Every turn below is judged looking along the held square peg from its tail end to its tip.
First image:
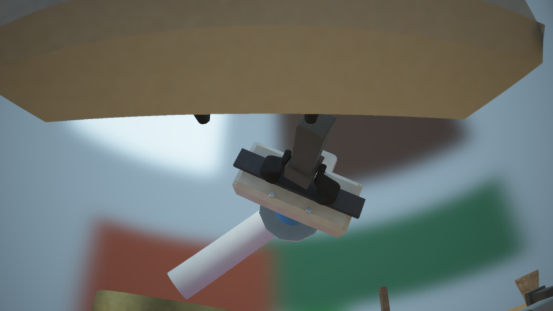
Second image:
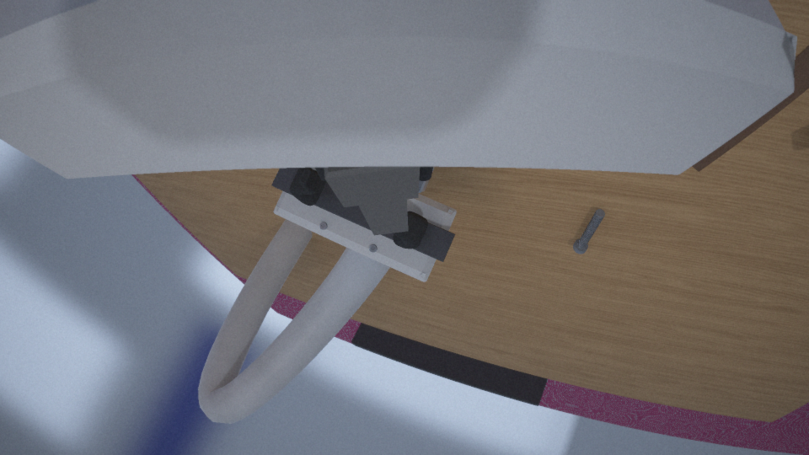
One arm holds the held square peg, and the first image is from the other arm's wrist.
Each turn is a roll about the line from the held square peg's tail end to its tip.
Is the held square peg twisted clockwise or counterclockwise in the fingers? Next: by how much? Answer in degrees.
counterclockwise, 7°
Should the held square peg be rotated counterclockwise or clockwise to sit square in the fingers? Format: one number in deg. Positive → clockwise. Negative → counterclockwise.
+7
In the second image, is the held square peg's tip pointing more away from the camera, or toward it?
away
